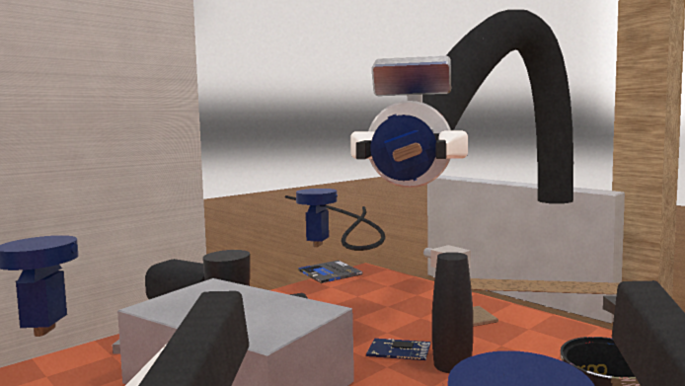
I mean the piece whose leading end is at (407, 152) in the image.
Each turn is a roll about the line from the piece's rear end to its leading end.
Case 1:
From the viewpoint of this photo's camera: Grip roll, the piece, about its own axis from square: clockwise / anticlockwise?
Anticlockwise
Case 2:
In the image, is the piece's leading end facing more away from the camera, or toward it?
Toward
